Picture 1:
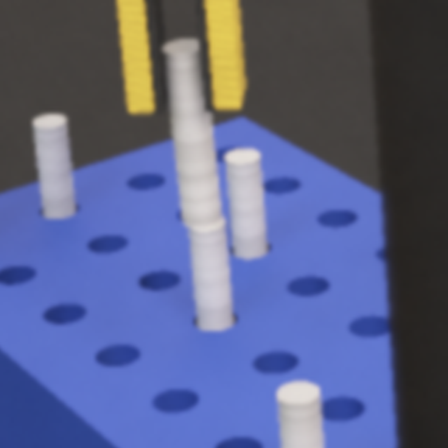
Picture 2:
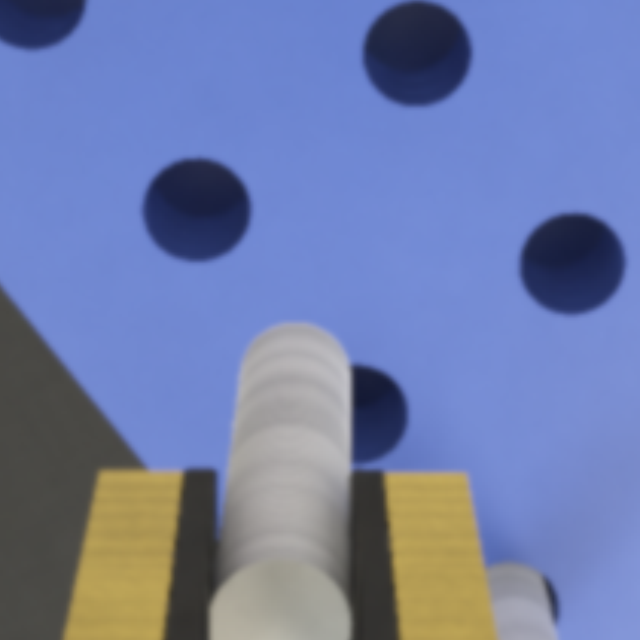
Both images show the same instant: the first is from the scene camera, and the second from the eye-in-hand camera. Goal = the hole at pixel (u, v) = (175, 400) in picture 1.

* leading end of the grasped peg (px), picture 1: (202, 219)
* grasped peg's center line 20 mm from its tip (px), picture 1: (192, 129)
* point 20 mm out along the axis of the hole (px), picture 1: (167, 315)
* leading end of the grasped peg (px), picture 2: (295, 374)
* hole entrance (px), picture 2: (196, 210)
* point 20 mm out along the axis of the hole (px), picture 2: (186, 282)
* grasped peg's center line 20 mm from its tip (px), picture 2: (288, 490)
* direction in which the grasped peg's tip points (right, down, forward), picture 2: [-0.02, -0.19, 0.98]
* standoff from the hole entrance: 41 mm
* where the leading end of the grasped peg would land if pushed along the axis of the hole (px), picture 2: (295, 206)
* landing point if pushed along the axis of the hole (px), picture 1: (218, 398)
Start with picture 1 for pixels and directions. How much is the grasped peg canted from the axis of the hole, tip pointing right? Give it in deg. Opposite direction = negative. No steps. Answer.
1.3
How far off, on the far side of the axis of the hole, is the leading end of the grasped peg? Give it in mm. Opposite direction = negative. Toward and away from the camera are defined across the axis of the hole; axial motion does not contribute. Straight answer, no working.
-1
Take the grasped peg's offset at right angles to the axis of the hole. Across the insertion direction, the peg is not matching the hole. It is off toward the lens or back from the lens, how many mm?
Toward the lens, 1 mm.
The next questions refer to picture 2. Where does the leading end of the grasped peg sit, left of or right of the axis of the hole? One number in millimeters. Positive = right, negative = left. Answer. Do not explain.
9
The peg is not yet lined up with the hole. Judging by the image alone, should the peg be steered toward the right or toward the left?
Toward the left
